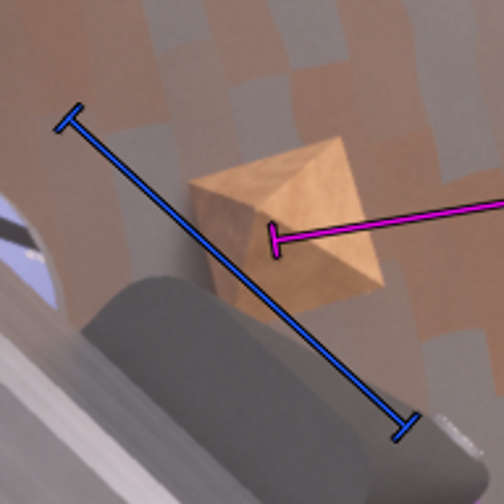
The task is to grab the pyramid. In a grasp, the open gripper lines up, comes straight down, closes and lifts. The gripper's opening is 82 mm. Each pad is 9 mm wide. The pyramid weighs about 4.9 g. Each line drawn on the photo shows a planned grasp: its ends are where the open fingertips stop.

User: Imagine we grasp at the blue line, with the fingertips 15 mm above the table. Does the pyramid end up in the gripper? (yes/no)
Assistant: no
